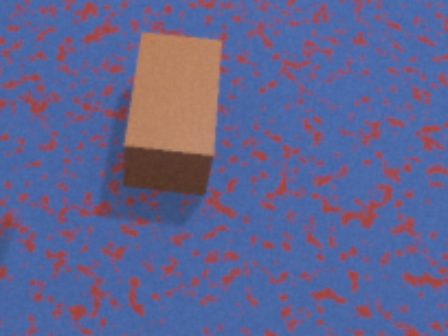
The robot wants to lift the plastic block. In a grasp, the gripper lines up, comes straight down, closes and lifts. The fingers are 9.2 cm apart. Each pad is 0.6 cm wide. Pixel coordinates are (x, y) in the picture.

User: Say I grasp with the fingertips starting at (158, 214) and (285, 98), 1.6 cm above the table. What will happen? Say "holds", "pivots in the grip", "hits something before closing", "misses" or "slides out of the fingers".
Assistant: slides out of the fingers
